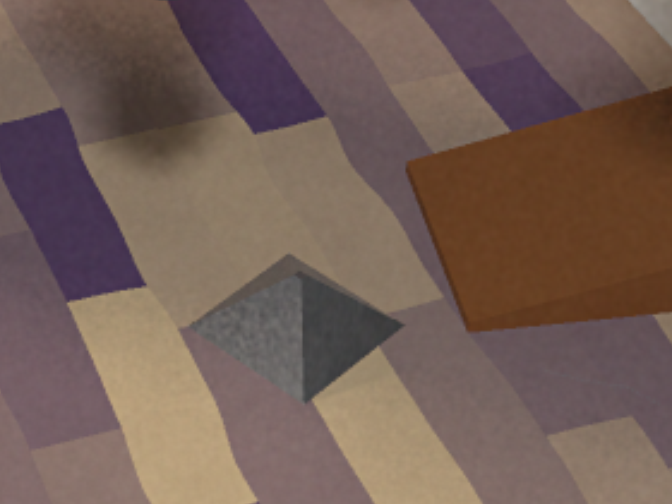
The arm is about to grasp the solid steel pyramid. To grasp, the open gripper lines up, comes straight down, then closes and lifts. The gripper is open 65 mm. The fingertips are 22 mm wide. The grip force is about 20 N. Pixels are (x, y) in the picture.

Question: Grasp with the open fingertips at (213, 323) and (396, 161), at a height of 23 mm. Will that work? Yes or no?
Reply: No
